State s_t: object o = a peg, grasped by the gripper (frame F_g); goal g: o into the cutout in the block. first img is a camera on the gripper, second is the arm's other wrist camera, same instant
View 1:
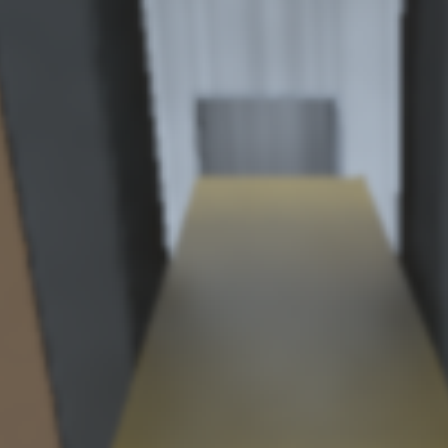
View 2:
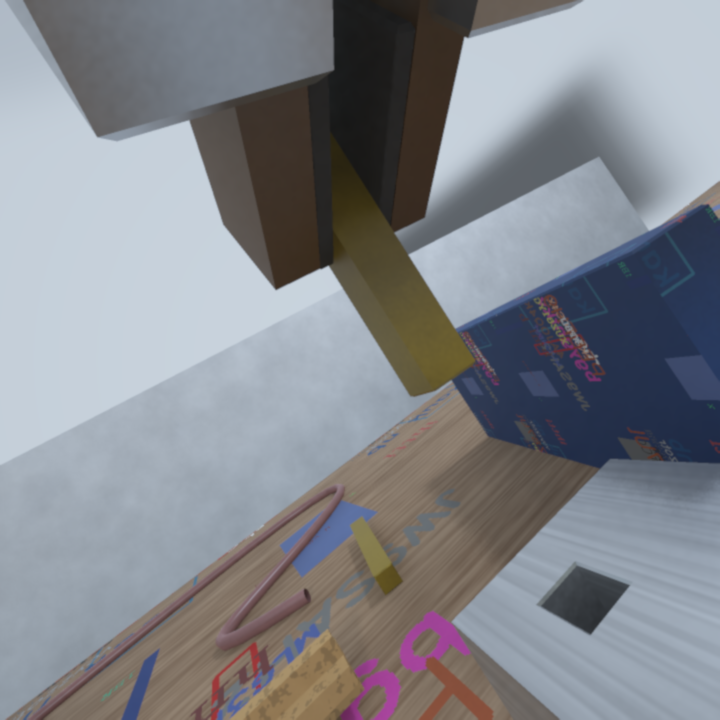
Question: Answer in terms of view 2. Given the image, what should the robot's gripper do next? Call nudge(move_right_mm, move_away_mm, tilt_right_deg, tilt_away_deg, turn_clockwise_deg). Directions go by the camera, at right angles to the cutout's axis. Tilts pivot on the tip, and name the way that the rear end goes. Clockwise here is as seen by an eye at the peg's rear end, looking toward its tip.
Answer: nudge(0.1, -0.1, -1, 0, 0)

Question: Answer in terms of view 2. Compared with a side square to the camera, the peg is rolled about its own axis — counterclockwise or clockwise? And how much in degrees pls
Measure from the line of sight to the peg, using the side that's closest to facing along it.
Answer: Counterclockwise, 28°
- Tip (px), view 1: (284, 268)
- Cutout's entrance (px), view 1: (270, 179)
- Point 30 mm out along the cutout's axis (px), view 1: (281, 250)
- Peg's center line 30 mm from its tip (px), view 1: (291, 413)
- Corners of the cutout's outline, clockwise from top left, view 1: (196, 99), (337, 98), (342, 255), (207, 257)
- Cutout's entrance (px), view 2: (581, 594)
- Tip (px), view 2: (442, 381)
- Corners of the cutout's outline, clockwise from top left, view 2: (575, 563), (628, 582), (589, 632), (539, 604)
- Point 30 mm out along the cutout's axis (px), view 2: (462, 409)
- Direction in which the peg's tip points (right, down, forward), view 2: [0.53, 0.85, -0.03]
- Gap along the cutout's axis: 34.7 mm
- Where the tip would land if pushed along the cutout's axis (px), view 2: (580, 593)
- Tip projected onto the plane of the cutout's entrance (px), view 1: (271, 182)

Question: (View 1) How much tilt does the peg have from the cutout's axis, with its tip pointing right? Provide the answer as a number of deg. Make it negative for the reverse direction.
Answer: 1
